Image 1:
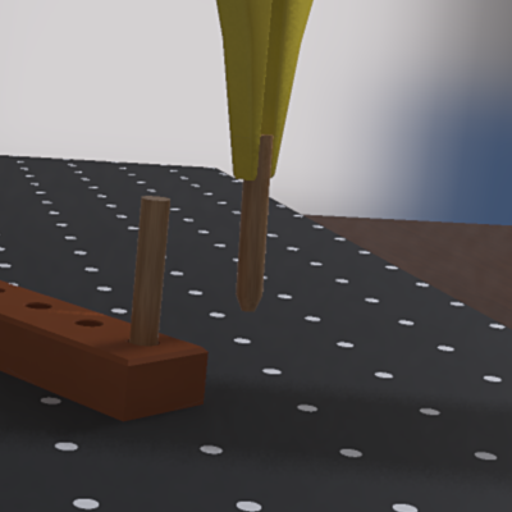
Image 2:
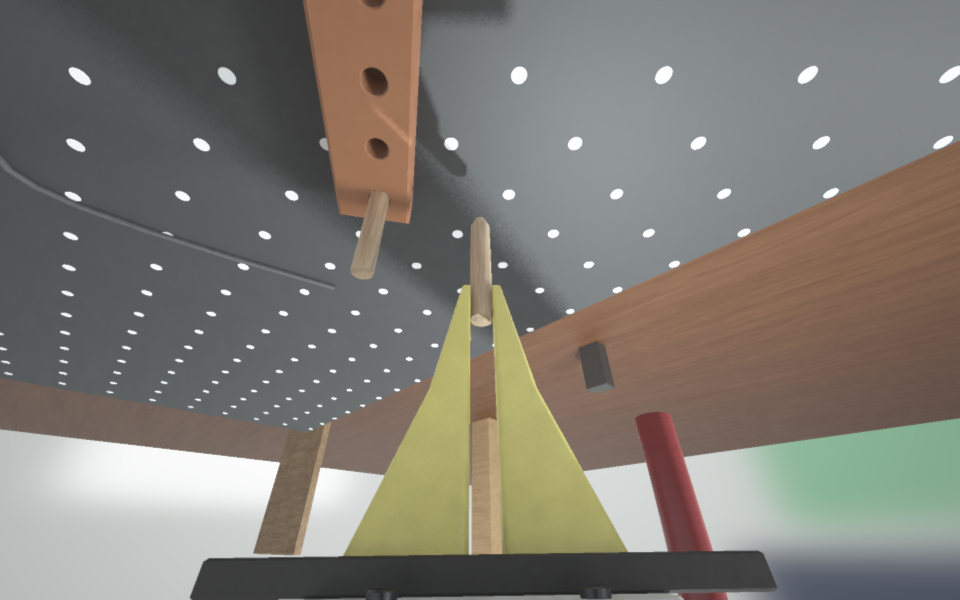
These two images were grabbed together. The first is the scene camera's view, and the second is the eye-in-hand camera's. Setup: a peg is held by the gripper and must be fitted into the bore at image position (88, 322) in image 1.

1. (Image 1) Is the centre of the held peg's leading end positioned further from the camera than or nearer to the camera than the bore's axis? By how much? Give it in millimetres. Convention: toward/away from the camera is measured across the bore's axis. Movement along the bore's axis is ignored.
further, 13.6 mm
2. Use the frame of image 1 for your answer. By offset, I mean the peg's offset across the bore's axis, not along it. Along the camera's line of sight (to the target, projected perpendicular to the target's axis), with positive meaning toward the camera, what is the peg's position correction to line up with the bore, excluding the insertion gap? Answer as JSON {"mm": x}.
{"mm": 13.6}
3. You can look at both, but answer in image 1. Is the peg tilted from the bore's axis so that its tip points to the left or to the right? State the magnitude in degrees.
right, 2 deg
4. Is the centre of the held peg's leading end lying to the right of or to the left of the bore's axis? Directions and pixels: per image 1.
right
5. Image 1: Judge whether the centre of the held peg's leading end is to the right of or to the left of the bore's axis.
right
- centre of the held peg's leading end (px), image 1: (248, 310)
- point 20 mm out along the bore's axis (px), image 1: (94, 246)
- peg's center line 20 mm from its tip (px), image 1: (252, 235)
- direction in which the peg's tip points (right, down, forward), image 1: [-0.04, 0.98, 0.19]
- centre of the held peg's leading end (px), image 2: (479, 220)
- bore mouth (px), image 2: (377, 149)
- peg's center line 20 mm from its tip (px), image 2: (480, 258)
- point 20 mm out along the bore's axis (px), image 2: (366, 188)
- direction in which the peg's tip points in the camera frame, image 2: [-0.01, -0.80, 0.61]
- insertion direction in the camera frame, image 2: [-0.01, -0.82, 0.57]
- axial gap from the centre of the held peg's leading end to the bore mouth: 3.9 mm
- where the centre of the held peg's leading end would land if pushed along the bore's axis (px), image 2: (479, 213)
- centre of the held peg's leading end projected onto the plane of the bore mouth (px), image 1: (246, 324)
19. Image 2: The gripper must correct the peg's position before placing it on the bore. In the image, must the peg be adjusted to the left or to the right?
To the left
